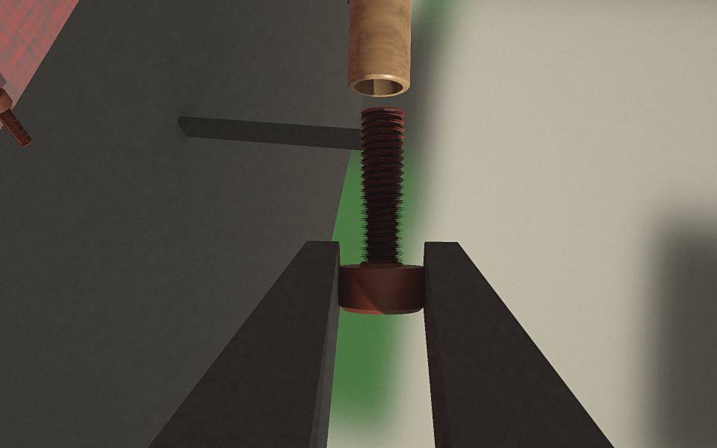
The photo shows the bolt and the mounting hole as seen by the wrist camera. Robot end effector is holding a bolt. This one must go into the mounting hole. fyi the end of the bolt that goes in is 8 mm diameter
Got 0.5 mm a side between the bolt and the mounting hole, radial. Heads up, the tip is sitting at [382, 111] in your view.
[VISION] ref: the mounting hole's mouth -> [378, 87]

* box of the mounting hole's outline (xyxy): [354, 79, 402, 95]
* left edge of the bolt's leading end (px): [361, 111]
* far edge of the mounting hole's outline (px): [378, 95]
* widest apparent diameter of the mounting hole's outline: 49 px
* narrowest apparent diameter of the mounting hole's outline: 16 px
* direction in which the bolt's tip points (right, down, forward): [0.01, -1.00, 0.02]
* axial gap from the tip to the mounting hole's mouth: 5.2 mm
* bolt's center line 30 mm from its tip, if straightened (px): [379, 281]
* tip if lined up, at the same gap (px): [377, 115]

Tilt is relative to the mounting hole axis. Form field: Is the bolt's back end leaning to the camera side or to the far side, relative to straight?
The back end leans 4° to the far side.

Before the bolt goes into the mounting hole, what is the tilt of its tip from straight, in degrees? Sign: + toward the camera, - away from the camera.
+4°

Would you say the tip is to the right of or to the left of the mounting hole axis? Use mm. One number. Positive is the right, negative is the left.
0.8

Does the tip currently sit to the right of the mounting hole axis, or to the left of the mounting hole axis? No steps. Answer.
right

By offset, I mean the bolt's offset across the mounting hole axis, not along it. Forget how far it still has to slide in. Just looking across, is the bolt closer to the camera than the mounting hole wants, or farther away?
closer

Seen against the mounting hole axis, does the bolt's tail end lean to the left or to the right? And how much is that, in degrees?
right, 1 degree
